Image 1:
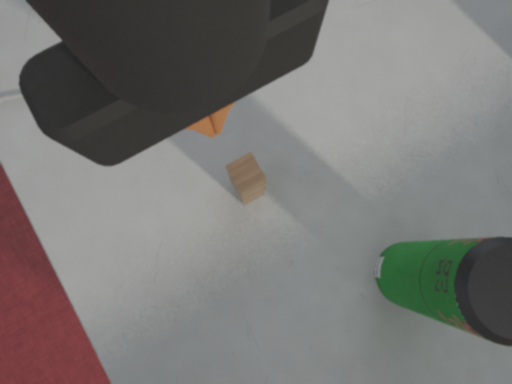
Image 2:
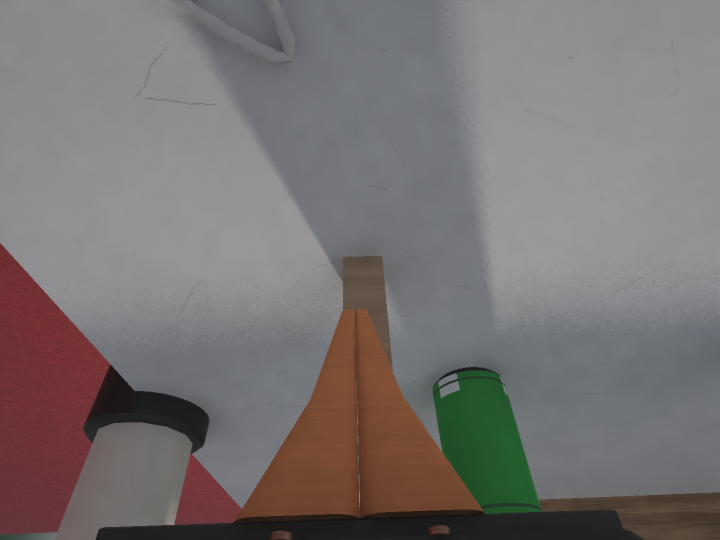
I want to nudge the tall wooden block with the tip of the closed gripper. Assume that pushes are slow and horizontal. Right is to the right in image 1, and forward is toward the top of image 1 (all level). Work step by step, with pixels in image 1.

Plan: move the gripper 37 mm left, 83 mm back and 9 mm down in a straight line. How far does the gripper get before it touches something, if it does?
Path of the gripper's tip: (211, 126) to (158, 244)
Height above the table: 64 mm to 54 mm
Nothing is in the way.
Answer: All the way
